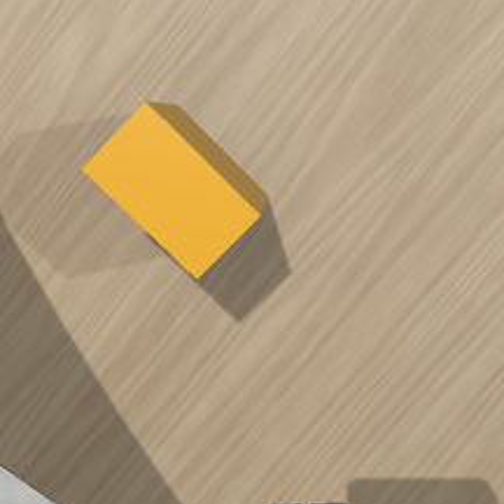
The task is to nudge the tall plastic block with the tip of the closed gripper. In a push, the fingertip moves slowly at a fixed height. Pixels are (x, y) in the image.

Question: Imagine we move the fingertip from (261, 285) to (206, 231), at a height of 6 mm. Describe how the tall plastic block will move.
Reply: It slides, and turns clockwise by about 35° (seen from above).
